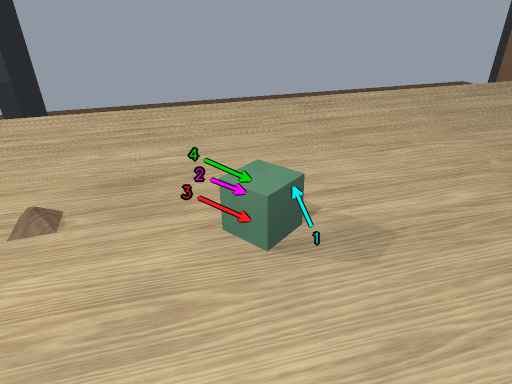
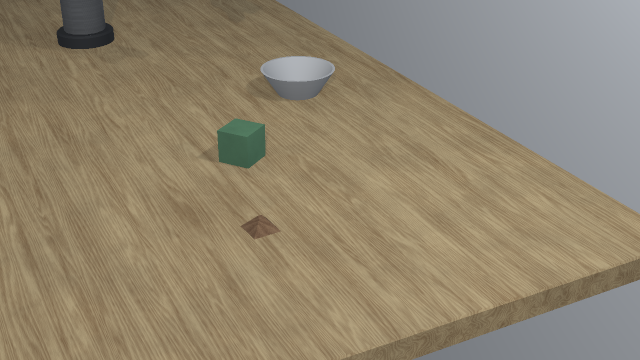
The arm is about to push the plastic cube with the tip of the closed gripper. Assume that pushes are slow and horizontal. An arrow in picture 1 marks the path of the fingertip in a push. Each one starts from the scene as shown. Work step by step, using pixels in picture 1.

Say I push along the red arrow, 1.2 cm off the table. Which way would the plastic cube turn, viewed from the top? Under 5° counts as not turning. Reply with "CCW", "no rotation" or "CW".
Center of mass: [262, 202]
Path: [199, 198] to [248, 219]
Looking along the push, its line passes 1.3 cm right of the center of mass.
Pushing on the right turns it counterclockwise.
Answer: CCW

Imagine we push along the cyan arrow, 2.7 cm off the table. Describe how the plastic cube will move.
Center of mass: [262, 202]
Path: [310, 225] to [294, 188]
Looking along the push, its line passes 2.3 cm right of the center of mass.
Pushing on the right turns it counterclockwise.
Answer: It slides, and turns counterclockwise by about 20° (seen from above).
